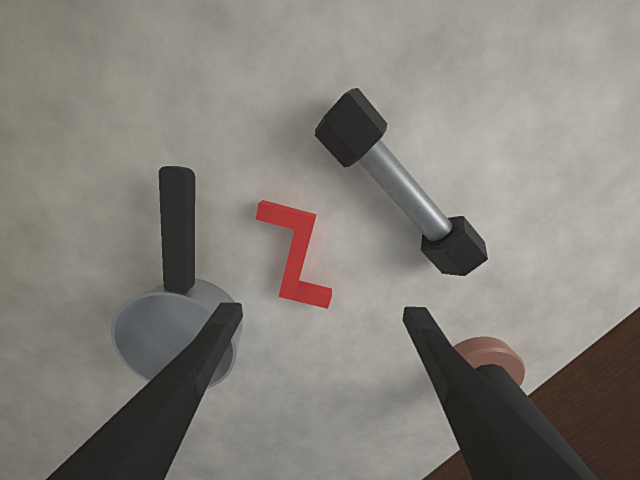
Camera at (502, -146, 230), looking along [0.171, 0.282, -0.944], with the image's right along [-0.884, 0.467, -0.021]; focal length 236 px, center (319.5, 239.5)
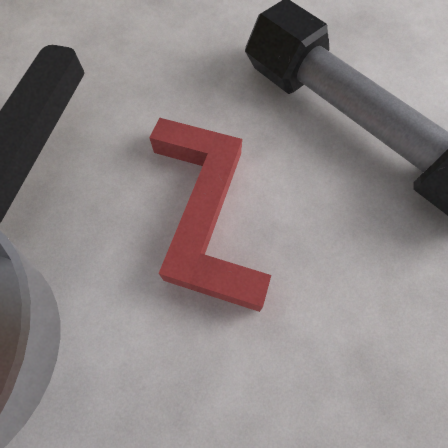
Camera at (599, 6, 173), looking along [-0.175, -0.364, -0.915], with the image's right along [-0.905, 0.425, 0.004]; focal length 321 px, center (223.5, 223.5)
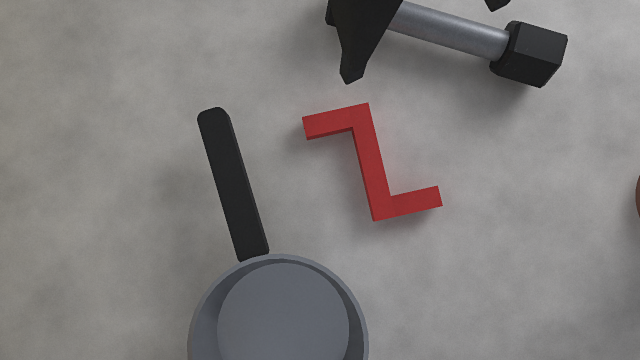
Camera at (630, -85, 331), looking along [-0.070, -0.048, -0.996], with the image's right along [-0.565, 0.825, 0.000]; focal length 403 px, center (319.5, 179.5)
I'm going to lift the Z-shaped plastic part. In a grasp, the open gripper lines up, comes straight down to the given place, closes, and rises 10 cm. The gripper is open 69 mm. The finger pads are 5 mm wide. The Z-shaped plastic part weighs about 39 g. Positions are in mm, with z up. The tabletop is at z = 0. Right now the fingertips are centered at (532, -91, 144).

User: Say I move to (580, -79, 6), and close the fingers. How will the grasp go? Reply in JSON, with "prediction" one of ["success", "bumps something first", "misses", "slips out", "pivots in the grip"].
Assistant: {"prediction": "success"}
